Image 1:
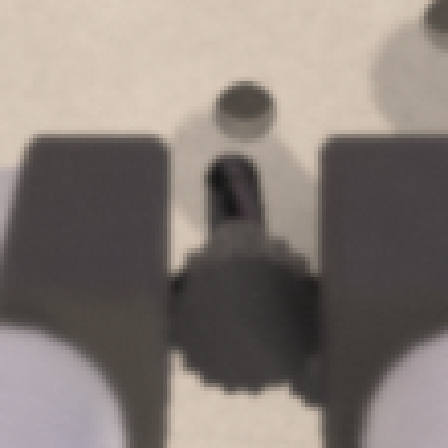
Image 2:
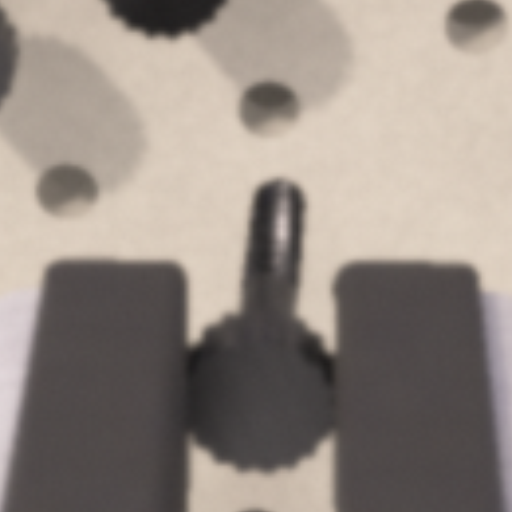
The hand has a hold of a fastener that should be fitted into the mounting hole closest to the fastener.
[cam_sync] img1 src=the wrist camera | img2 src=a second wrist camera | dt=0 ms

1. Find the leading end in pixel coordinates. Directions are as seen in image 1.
(231, 177)

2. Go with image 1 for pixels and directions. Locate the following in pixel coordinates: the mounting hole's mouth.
(245, 112)

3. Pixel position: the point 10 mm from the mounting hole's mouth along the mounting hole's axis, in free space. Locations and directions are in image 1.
(245, 181)

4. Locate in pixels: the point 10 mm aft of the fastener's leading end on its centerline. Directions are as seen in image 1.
(239, 257)

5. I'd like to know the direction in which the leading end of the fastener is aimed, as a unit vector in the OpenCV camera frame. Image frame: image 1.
[-0.04, -0.27, 0.96]

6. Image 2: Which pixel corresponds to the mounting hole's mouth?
(269, 109)

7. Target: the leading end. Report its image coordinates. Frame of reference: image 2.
(279, 201)

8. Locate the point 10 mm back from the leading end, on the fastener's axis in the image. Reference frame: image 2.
(267, 312)

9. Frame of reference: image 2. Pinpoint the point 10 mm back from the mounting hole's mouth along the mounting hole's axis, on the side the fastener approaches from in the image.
(265, 205)

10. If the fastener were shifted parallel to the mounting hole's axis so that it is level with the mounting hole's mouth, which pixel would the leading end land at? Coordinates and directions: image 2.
(281, 110)

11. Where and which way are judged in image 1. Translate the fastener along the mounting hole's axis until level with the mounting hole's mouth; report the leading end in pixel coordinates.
(232, 111)

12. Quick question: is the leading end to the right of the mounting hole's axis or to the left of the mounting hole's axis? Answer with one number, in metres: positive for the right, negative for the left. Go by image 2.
0.0007

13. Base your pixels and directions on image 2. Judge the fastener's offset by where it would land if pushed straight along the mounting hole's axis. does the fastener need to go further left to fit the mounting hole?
yes

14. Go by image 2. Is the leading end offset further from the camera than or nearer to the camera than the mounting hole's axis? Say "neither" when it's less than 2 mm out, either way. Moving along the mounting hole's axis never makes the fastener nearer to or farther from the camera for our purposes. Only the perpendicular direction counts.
neither

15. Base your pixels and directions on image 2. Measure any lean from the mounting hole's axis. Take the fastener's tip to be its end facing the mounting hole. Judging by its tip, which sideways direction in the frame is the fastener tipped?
Right

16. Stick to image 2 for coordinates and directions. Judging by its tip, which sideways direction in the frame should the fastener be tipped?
Left
